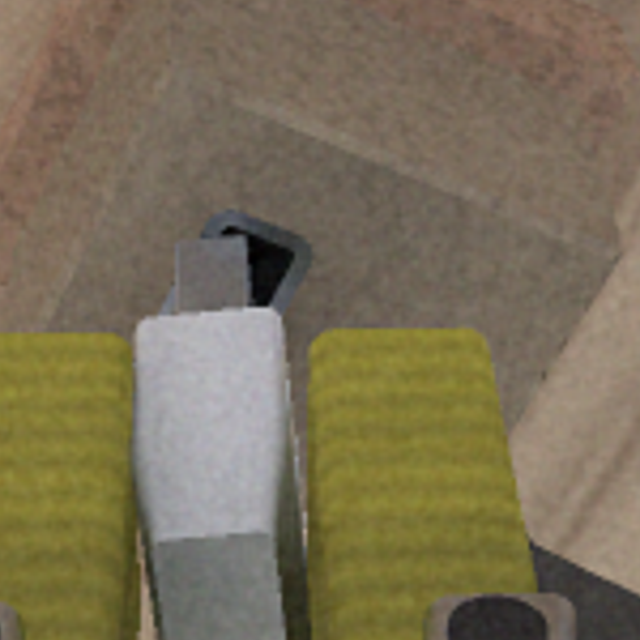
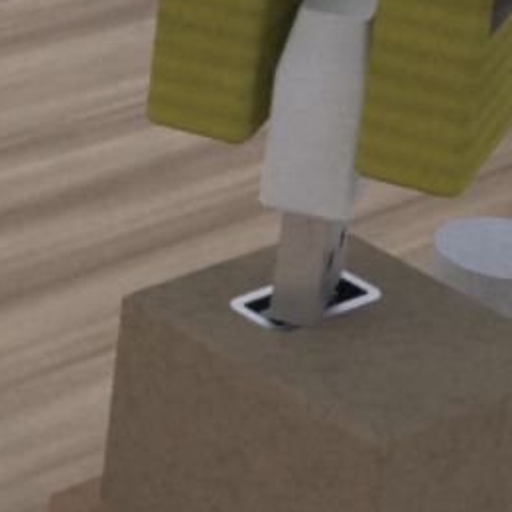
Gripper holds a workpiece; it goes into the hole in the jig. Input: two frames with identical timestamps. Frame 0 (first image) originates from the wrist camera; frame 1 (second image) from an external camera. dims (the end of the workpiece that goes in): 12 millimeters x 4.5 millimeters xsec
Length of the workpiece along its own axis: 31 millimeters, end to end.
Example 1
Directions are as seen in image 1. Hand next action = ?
Turn the workpiece 31° clockwise, as seen from its rear end. Then guide it straight in.
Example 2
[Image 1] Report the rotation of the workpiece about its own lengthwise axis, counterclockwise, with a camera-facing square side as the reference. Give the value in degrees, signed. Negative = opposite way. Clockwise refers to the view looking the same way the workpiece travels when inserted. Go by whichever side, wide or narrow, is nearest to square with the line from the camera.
+6
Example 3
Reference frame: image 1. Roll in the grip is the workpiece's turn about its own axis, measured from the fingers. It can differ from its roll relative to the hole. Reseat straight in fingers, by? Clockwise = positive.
+6°
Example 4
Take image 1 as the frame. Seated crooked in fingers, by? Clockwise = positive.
-6°
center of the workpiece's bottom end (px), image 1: (220,316)
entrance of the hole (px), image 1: (220,314)
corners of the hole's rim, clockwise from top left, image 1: (226,222), (298,251), (215,401), (145,374)
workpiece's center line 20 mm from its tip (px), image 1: (222,500)
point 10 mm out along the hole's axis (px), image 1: (221,400)
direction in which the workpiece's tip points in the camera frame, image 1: [-0.02, -0.47, 0.88]
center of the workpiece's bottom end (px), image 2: (305,298)
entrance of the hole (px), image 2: (306,299)
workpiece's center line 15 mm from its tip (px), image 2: (325,154)
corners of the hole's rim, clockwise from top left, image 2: (240,305), (332,272), (370,293), (278,327)
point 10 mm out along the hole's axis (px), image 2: (319,204)
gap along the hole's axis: 0.1 mm
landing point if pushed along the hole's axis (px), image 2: (305,299)
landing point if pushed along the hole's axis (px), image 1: (220,315)
